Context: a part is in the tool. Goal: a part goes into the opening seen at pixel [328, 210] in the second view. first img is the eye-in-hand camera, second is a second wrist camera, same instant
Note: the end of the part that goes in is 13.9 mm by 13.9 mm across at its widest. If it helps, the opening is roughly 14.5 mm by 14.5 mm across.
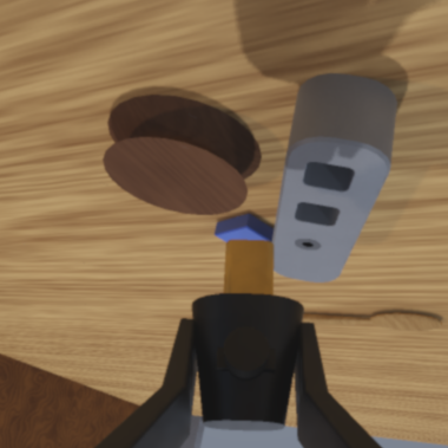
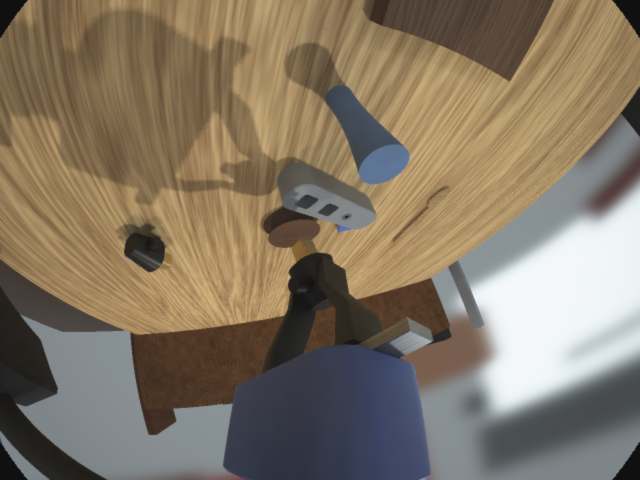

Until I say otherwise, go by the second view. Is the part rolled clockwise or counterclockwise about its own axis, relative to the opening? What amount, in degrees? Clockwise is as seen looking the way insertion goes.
1° counterclockwise
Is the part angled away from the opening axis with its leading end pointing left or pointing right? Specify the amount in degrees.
7° left
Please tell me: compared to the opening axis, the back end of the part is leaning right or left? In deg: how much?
7° right
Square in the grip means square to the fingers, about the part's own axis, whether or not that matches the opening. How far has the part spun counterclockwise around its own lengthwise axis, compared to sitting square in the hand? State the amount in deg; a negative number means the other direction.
0
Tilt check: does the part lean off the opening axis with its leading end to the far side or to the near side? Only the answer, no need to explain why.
far side
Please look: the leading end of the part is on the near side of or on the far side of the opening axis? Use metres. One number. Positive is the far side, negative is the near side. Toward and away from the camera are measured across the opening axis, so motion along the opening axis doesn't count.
-0.0060
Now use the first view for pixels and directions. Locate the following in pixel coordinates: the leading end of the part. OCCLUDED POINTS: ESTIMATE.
(249, 248)
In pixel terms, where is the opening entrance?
(316, 214)
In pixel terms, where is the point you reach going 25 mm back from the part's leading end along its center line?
(247, 331)
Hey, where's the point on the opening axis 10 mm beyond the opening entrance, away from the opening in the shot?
(312, 240)
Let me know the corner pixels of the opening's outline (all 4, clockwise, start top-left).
(298, 201), (341, 208), (334, 227), (294, 220)
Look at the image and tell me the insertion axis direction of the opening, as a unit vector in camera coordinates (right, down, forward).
[0.18, -0.91, 0.39]
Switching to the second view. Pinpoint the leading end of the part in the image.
(302, 244)
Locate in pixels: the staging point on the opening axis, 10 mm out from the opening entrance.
(331, 219)
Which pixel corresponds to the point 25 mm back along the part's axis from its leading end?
(313, 272)
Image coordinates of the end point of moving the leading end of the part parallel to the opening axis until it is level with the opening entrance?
(294, 217)
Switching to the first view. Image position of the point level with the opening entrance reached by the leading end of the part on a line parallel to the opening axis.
(264, 172)
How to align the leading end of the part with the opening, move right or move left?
right
